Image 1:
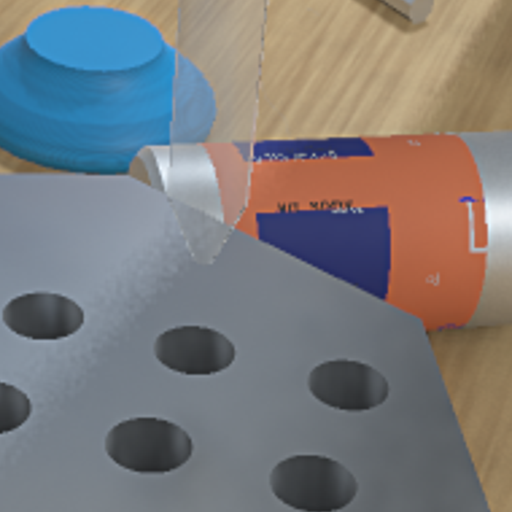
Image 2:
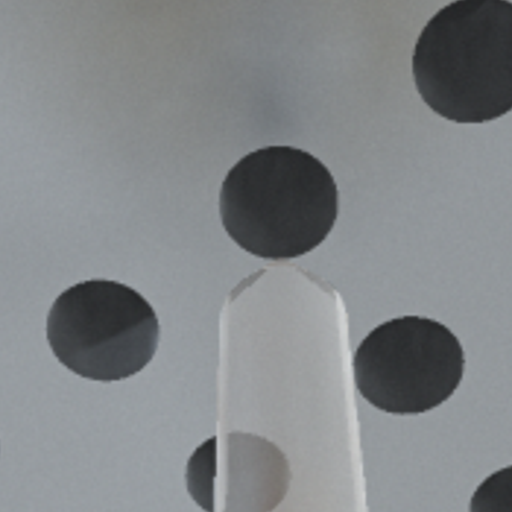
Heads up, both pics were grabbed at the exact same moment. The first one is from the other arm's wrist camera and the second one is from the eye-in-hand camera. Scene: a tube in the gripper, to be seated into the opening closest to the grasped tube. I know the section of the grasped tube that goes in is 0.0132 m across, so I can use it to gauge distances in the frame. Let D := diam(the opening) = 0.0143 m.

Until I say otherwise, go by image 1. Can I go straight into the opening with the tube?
Yes. It's lined up and straight, so push it straight in.

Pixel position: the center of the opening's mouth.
(194, 350)

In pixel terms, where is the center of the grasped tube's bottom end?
(203, 259)

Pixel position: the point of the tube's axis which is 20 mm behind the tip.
(211, 152)

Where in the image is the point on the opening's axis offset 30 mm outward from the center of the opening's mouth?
(206, 199)

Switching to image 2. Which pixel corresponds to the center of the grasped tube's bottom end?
(281, 272)

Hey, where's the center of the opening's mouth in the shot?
(278, 204)

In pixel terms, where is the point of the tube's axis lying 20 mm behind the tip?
(284, 364)

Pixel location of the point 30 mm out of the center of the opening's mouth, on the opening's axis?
(283, 326)

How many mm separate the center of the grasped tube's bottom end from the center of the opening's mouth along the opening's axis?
18.5 mm

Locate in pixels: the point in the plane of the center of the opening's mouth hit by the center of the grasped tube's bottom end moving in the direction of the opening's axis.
(278, 201)

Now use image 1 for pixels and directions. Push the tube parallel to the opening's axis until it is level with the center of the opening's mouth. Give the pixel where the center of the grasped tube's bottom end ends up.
(196, 349)
